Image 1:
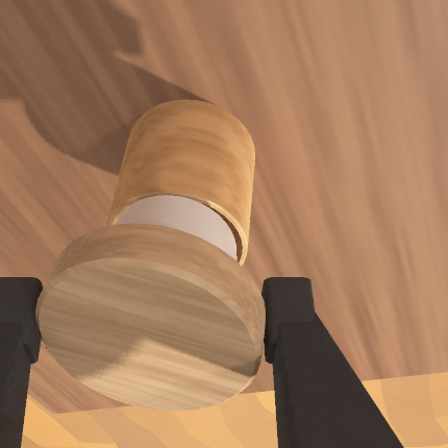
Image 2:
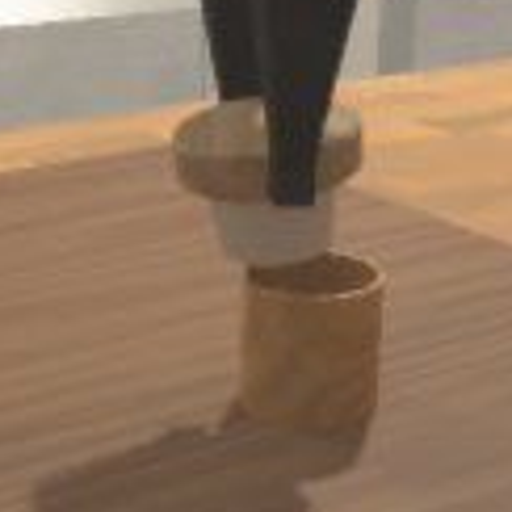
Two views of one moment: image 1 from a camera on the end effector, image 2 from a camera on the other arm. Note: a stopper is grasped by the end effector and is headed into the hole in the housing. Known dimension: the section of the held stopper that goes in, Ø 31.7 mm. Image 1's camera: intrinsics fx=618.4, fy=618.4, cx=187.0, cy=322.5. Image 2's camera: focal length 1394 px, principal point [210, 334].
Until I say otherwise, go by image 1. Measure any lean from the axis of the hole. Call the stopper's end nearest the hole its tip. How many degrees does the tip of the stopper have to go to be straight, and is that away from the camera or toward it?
6°, toward the camera
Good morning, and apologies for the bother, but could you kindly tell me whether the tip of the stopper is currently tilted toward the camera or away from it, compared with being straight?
Away
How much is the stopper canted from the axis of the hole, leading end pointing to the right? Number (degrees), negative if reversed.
4
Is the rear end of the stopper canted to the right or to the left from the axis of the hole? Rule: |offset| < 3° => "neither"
left
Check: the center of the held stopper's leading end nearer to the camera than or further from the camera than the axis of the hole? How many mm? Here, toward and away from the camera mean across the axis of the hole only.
9 mm nearer
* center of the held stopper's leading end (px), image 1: [175, 245]
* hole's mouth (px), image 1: [175, 245]
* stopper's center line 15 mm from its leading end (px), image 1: [161, 293]
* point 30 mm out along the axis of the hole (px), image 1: [158, 349]
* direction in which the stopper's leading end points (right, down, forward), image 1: [0.18, -0.74, 0.65]
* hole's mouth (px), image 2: [312, 272]
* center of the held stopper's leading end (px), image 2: [275, 242]
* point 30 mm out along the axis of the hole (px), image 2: [316, 152]
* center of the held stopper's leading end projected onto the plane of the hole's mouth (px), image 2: [275, 273]
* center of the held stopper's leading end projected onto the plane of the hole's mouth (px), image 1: [179, 220]
